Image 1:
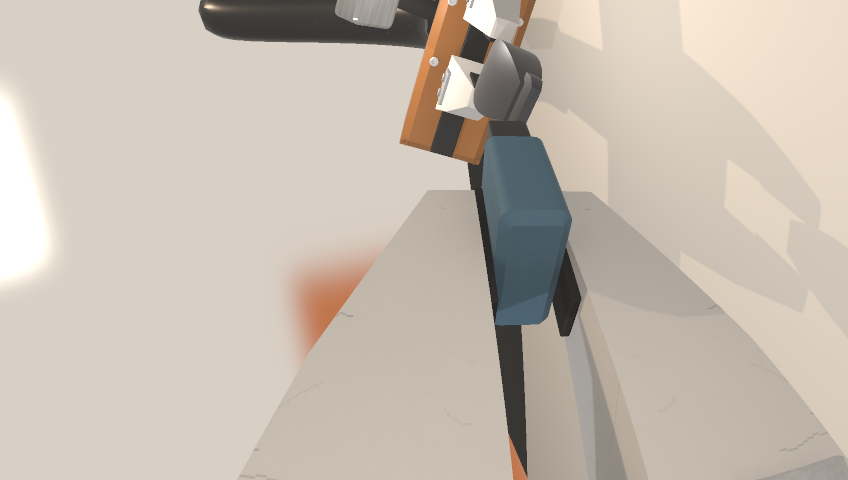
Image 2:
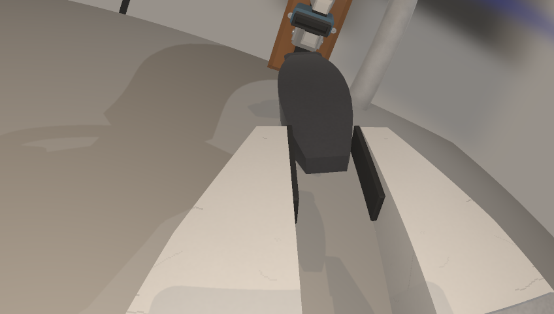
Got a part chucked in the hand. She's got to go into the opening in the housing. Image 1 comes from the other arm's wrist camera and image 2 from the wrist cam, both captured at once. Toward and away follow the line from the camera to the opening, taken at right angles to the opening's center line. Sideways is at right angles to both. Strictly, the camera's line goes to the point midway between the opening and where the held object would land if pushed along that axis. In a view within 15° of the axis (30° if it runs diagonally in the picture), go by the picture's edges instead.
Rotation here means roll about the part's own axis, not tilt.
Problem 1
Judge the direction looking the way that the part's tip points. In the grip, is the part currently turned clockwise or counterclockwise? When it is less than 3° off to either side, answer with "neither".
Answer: counterclockwise
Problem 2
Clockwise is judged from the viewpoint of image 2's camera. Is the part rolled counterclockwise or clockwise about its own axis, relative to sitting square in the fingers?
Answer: counterclockwise
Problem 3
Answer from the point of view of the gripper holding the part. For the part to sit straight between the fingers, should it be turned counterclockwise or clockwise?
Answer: clockwise
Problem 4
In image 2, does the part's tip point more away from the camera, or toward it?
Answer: away
